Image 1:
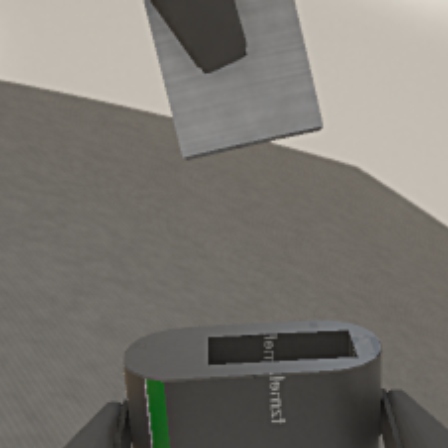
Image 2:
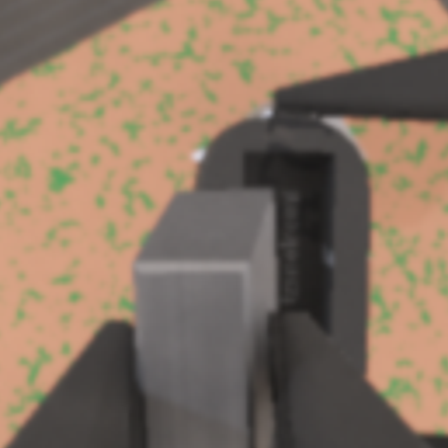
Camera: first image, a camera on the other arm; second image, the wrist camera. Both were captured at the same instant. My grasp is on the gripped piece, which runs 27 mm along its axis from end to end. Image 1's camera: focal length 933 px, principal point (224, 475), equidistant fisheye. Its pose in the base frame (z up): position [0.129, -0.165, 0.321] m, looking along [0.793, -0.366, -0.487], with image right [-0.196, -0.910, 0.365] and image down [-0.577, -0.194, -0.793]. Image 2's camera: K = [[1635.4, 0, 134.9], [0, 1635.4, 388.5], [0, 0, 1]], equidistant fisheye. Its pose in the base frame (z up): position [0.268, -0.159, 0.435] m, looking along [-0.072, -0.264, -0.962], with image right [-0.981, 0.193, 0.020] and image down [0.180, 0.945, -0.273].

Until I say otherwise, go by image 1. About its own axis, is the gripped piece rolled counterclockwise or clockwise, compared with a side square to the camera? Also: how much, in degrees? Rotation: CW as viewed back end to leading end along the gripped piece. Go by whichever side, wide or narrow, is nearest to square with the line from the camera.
Counterclockwise, 4°

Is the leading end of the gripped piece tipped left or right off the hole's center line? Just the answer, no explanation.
Right

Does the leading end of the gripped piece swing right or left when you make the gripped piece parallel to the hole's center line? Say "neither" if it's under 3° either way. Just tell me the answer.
Left

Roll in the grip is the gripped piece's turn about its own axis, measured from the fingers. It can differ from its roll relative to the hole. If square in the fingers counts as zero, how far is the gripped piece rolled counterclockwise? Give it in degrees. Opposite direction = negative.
0

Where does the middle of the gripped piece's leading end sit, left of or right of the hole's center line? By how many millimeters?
Left, 2.8 mm

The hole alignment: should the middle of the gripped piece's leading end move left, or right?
Right

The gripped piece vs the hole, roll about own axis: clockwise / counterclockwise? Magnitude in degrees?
Counterclockwise, 3°

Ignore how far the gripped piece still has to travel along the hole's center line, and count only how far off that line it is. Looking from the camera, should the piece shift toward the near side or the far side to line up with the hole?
Near side

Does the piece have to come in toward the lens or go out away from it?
in

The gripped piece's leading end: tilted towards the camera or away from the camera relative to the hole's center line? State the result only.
Towards

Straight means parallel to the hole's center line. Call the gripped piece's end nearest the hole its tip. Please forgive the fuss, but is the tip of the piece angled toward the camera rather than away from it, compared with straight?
Yes
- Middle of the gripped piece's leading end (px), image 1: (251, 144)
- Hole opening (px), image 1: (281, 346)
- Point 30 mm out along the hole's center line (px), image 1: (273, 129)
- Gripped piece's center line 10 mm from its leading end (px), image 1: (234, 72)
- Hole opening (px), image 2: (287, 246)
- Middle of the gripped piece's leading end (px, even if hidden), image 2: (228, 293)
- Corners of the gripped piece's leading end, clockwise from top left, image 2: (182, 195), (267, 194), (273, 388), (191, 388)
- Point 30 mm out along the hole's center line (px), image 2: (320, 269)
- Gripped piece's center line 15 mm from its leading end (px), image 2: (211, 342)
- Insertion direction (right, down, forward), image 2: [0.00, -0.15, 0.99]
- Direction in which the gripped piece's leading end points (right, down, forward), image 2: [0.14, -0.32, 0.94]
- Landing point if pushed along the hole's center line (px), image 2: (213, 269)
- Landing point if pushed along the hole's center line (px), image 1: (260, 326)
